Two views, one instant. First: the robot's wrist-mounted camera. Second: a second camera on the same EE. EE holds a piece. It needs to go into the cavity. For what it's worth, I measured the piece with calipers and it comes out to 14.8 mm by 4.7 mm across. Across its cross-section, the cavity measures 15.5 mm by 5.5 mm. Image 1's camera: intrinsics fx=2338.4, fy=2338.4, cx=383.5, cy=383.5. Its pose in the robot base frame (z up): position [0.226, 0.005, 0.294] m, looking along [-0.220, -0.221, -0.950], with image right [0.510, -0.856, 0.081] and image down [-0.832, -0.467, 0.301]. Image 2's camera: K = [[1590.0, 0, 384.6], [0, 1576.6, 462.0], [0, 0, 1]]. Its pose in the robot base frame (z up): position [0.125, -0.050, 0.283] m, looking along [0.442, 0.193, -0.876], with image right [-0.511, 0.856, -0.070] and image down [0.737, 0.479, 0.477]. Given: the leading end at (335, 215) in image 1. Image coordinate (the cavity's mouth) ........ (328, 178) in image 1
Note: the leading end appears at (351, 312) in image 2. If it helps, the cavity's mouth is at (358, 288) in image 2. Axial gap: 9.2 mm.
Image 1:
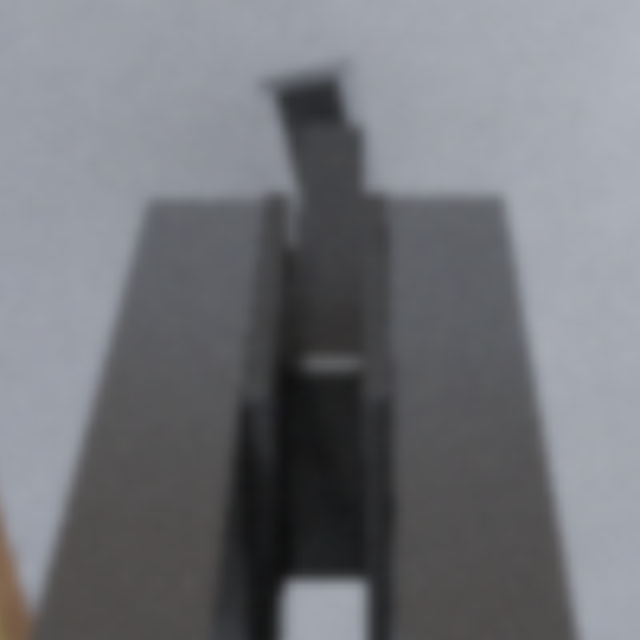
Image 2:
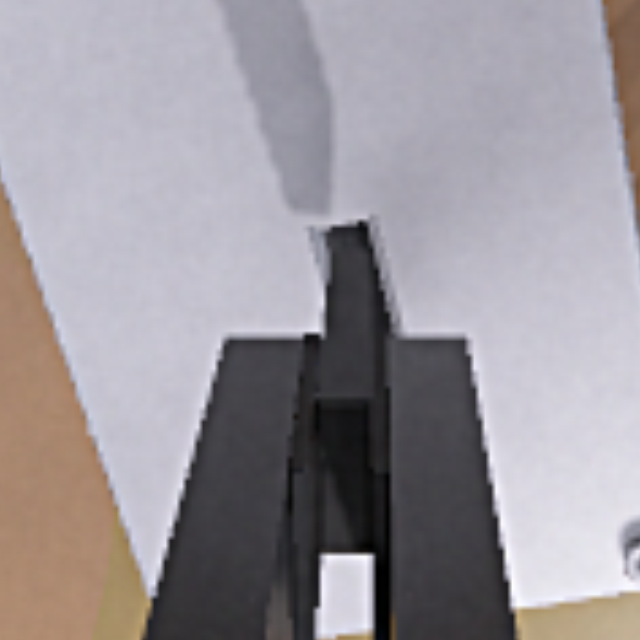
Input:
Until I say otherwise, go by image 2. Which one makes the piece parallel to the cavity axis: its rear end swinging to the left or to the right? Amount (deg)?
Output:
3° left
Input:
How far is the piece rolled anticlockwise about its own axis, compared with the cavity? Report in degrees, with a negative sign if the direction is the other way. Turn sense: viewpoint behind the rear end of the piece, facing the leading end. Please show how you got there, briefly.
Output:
Across its leading end, its midline runs from (334, 312) to (368, 312)
Matched to the cavity, that would run from (335, 315) to (368, 308)
So it's rolled about 13° clockwise
Final answer: -13
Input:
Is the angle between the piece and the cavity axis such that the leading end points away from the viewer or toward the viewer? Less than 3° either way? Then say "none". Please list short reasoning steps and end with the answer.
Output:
If it were straight, the piece would be seen about 24° from end-on
It's seen about 18° from end-on
Its rear end leans 24 - 18 = 6° toward the viewer, so its leading end points away from the viewer
Final answer: Away
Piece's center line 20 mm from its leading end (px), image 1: (331, 307)
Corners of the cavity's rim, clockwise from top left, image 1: (273, 95), (339, 79), (382, 259), (317, 275)
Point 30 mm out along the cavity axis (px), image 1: (353, 272)
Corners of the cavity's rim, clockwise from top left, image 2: (320, 233), (365, 224), (394, 342), (350, 350)
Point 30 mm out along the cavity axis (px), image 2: (333, 399)
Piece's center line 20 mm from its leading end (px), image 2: (348, 371)
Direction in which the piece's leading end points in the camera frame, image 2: [-0.01, -0.39, 0.92]
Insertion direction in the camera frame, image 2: [0.07, -0.48, 0.88]
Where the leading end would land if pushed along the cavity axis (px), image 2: (358, 282)
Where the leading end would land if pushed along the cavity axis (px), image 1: (328, 189)
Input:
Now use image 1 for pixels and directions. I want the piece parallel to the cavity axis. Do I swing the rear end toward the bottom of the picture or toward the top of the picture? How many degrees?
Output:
6° up
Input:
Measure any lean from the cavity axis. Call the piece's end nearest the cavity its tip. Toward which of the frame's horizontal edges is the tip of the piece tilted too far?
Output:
Toward the top edge
